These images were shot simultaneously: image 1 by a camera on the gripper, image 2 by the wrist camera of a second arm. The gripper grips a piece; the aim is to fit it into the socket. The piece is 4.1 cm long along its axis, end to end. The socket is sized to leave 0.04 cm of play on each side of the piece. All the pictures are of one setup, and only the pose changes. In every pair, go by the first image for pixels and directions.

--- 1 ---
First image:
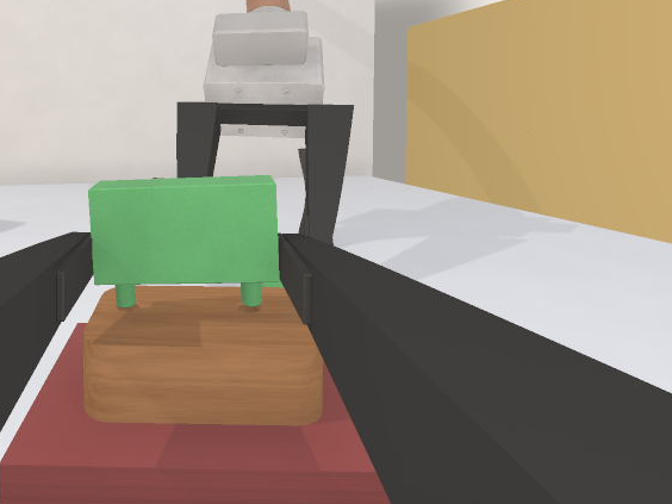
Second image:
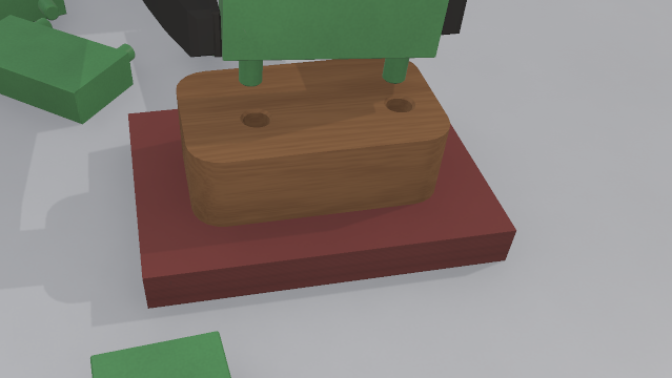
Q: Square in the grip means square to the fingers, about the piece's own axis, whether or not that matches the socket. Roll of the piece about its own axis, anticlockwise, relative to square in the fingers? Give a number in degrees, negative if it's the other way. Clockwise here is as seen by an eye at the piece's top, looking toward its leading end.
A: -3
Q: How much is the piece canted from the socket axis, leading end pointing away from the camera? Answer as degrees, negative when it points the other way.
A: 3
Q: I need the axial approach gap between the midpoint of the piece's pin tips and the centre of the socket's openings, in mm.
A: 4.6 mm

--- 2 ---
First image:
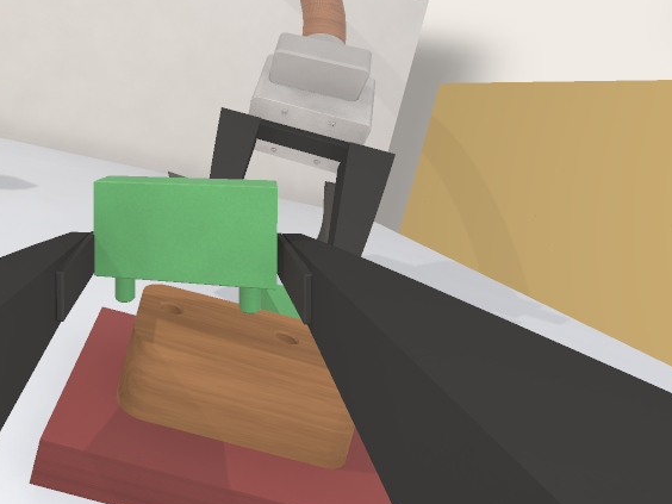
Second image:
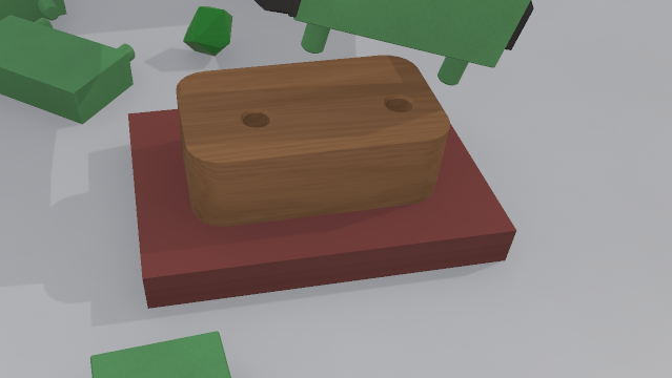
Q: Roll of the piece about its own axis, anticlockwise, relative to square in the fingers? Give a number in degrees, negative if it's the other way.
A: -10
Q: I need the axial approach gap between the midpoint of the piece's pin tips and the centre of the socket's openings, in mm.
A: 6.7 mm
